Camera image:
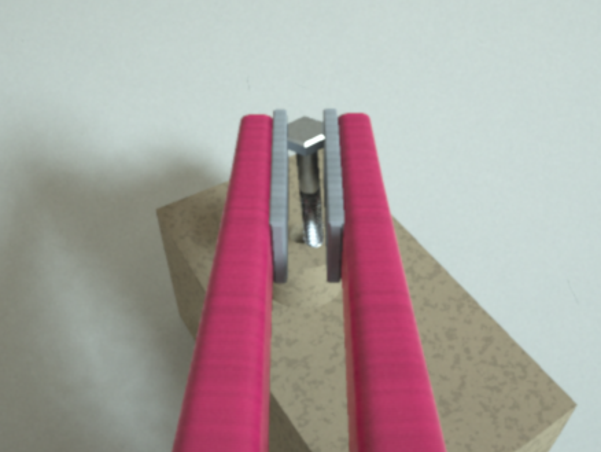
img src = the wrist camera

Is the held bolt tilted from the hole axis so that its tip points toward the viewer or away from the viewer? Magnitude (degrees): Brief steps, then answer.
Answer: If it were straight, the held bolt would be seen about 42° from end-on
It's seen about 36° from end-on
Its top leans 42 - 36 = 6° toward the viewer, so its tip points away from the viewer
Answer: away, 6°

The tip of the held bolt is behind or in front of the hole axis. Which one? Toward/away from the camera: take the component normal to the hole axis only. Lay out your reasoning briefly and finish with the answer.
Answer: Tip at (314, 239), hole at (302, 233)
Gap along the axis ≈ 3.9 mm
Pushed straight in, it lands at (314, 252)
Its miss has a component of 19.2 px toward the viewer
Scale that way ≈ 3.67 px/mm
Offset = 19.2 / 3.67 = 5.2 mm
Answer: in front

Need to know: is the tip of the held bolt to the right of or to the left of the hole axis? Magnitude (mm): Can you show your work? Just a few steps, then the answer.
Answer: Tip at (314, 239), hole at (302, 233)
Gap along the axis ≈ 3.9 mm
Pushed straight in, it lands at (314, 252)
Its miss has a component of 11.6 px to the right
Scale that way ≈ 4.96 px/mm
Offset = 11.6 / 4.96 = 2.3 mm
Answer: right, 2.3 mm

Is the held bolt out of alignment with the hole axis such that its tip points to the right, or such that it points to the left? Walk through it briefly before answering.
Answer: Tip at (314, 239)
30 mm back along its center line: (305, 130)
If it were straight, that would be at (313, 118)
The difference has a component of 8.9 px to the left
At about 6.04 px/mm, that's 8.9 / 6.04 = 1.5 mm
Its top leans asin(1.5 / 30) = 3° that way, so its tip points to the right
Answer: right

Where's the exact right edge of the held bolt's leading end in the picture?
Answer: (324, 239)

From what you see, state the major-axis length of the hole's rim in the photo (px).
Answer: 27 px

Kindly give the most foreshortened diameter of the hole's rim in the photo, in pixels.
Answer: 19 px

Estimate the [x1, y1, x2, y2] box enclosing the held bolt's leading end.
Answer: [303, 231, 324, 248]

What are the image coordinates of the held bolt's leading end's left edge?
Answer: (303, 240)
